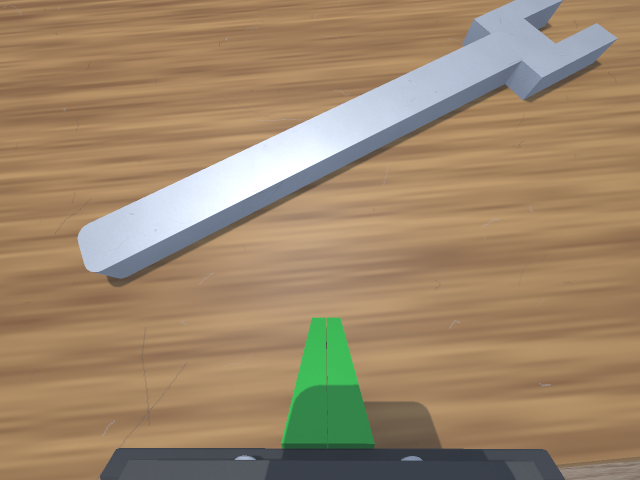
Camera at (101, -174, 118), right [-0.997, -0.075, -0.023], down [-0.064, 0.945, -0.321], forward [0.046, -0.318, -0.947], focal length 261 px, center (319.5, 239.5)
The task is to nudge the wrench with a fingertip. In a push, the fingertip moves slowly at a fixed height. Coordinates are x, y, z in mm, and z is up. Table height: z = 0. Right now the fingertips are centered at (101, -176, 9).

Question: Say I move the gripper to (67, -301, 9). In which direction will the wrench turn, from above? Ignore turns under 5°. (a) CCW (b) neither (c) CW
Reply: b

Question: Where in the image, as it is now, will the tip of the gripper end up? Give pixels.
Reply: (403, 88)

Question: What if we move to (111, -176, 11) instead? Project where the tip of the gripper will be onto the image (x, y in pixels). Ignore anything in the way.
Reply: (300, 321)

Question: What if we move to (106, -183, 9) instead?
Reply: (315, 304)

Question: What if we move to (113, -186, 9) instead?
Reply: (300, 294)

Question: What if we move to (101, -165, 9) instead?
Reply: (324, 351)
